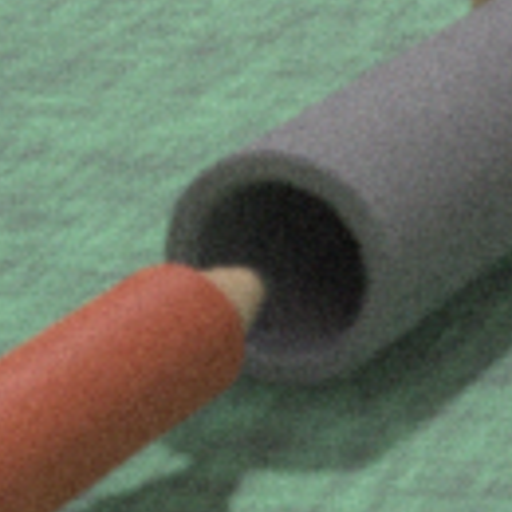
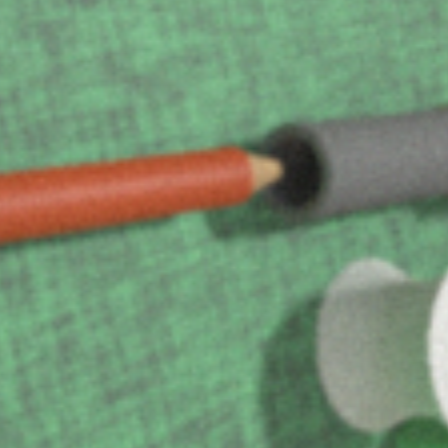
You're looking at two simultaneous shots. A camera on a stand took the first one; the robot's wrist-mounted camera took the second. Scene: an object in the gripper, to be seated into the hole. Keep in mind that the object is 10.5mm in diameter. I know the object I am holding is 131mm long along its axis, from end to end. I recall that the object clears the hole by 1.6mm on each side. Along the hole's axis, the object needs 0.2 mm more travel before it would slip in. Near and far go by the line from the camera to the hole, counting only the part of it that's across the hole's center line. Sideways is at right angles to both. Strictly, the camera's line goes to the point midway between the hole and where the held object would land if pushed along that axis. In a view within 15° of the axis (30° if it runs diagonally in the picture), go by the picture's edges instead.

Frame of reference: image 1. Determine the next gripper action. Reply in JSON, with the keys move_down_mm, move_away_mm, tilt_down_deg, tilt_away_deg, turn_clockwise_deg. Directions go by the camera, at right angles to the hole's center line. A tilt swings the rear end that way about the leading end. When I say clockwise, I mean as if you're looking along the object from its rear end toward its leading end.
{"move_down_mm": 0.3, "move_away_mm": -1.0, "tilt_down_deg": 0, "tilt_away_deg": 0, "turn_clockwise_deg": 0}
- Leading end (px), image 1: (264, 274)
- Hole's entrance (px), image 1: (277, 271)
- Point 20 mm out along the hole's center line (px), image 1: (156, 353)
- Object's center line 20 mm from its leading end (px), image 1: (143, 357)
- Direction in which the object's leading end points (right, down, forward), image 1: [0.19, -0.29, 0.94]
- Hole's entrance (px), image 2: (290, 172)
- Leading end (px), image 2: (287, 168)
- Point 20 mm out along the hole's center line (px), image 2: (214, 183)
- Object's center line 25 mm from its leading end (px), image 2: (190, 181)
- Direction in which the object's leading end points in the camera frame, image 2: [0.80, -0.11, 0.59]
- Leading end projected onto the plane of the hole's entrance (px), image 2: (288, 167)
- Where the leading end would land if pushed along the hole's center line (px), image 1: (265, 274)
